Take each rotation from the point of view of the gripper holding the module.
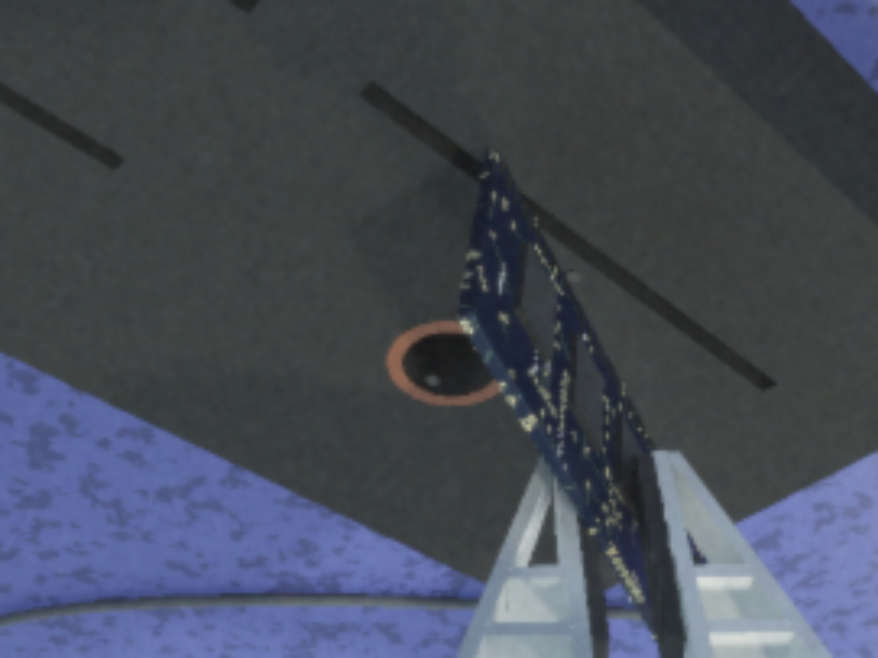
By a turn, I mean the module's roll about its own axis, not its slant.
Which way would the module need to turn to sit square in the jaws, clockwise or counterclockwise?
Clockwise
